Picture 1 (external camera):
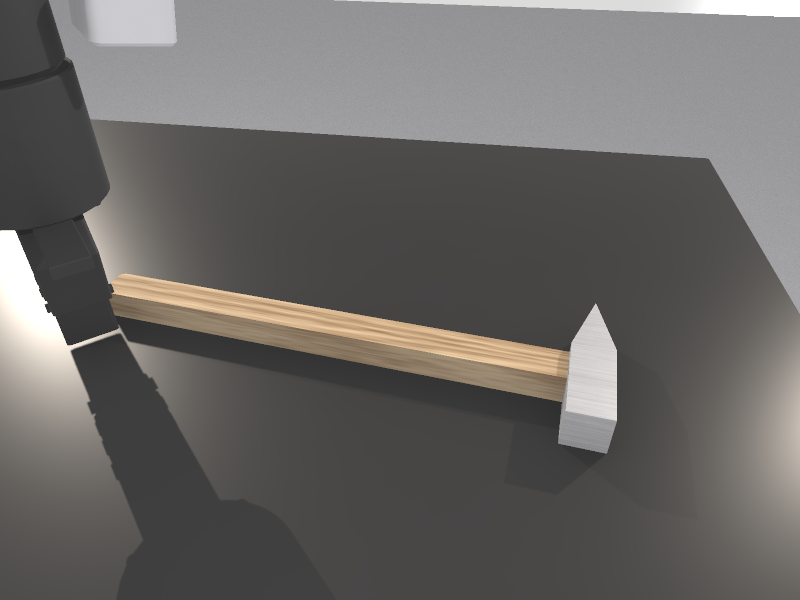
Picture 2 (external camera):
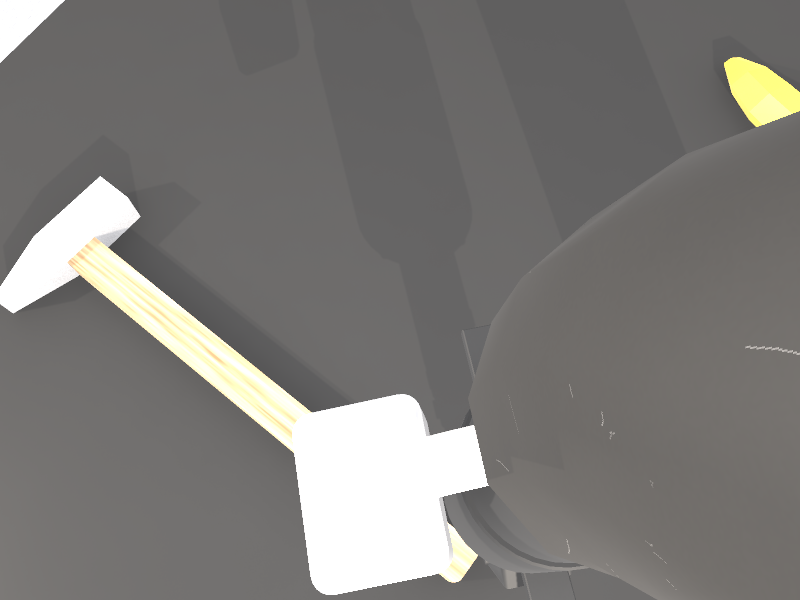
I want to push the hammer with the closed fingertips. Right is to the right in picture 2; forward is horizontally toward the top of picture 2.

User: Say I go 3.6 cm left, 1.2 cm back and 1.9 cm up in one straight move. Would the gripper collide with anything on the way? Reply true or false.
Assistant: true
